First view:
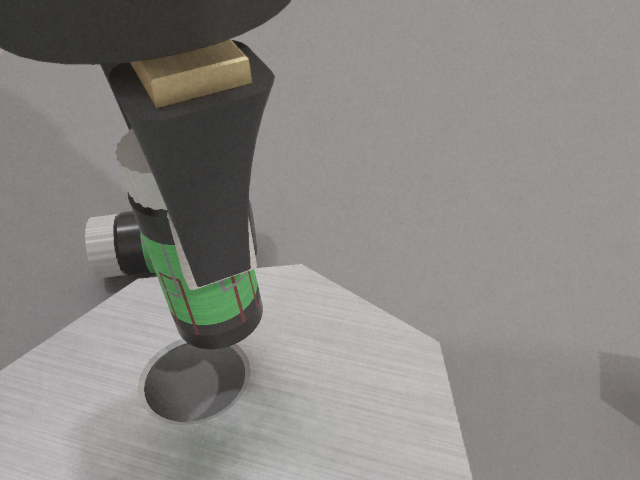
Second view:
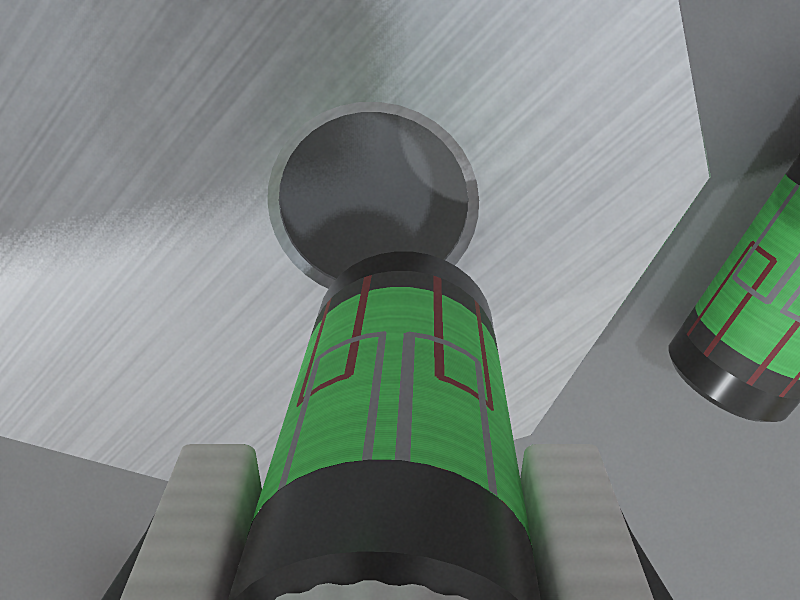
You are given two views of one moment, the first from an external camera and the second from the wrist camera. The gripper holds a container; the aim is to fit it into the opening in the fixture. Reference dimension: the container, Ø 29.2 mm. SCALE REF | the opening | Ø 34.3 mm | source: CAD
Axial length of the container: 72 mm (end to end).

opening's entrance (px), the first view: (194, 377)
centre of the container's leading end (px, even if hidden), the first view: (220, 318)
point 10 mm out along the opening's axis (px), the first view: (188, 357)
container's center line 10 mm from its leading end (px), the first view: (214, 298)
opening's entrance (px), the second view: (373, 209)
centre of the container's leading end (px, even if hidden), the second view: (405, 324)
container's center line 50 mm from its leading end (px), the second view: (387, 586)
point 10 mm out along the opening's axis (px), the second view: (370, 233)
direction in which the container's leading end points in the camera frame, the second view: [0.04, -0.48, 0.87]
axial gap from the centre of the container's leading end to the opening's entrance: 16 mm
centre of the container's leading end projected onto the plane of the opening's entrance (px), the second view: (405, 278)
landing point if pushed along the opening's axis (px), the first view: (228, 350)

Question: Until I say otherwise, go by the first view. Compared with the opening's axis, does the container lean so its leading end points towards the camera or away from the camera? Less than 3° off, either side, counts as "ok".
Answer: ok

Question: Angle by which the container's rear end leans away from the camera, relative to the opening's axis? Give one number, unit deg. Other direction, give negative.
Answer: -2

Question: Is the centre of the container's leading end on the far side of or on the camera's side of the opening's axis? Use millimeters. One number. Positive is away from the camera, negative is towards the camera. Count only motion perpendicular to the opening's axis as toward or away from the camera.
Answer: +7

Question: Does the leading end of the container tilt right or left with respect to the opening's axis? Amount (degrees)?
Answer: right, 2°

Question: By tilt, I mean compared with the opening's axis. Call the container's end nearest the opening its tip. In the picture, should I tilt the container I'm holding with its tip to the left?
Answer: Yes

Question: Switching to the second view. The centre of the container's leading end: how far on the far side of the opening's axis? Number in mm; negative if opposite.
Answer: +14
